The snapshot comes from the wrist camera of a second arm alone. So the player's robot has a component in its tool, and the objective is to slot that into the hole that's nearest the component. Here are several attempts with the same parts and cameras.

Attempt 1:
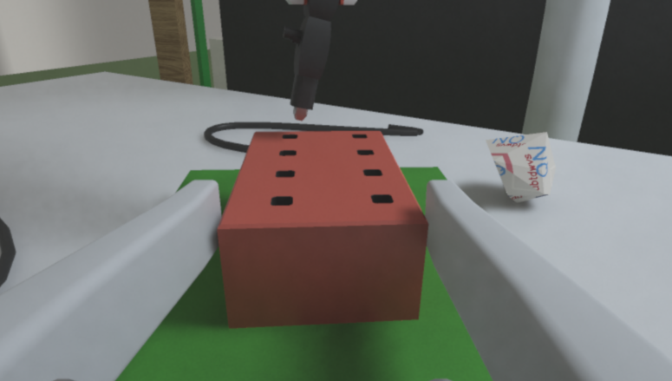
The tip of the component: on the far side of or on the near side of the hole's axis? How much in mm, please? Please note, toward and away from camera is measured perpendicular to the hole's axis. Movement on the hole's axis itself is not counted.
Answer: 2 mm to the near side
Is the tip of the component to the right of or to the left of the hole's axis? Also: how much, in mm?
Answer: 4 mm right
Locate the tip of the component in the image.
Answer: (298, 120)
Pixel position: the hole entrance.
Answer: (290, 136)

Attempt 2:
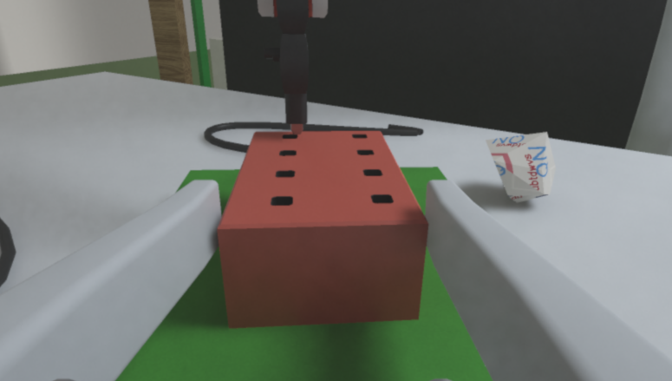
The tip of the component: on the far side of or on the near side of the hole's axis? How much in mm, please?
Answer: 1 mm to the near side
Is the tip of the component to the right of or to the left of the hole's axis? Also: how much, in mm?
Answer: 3 mm right
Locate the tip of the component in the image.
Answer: (297, 133)
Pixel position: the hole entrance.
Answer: (290, 136)

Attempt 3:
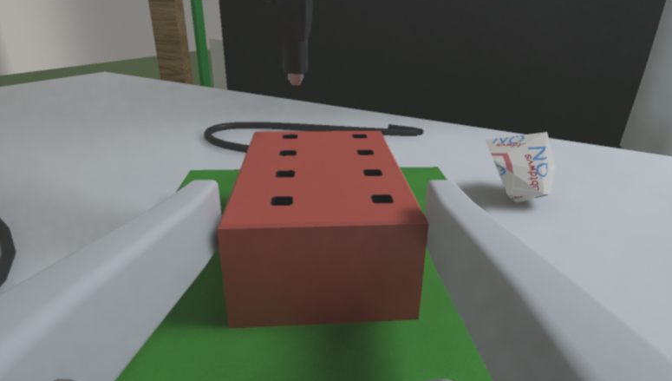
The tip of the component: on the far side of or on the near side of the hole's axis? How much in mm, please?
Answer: 1 mm to the near side
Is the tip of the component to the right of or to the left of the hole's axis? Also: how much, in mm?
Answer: 3 mm right
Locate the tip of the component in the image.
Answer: (296, 84)
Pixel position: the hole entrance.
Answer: (290, 136)

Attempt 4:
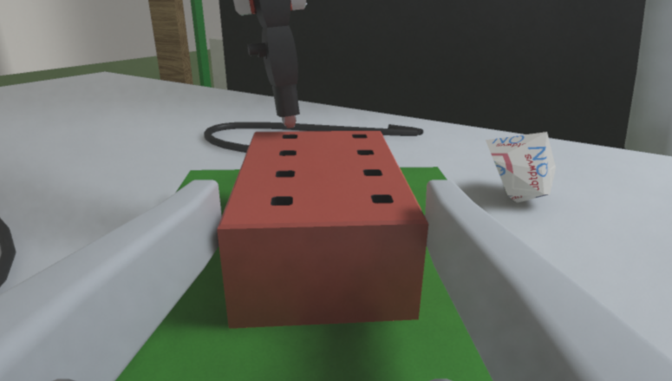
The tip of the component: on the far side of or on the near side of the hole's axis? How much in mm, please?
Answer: 2 mm to the far side
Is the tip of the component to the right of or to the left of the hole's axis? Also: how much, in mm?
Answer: 0 mm
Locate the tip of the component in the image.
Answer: (290, 127)
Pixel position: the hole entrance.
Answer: (290, 136)
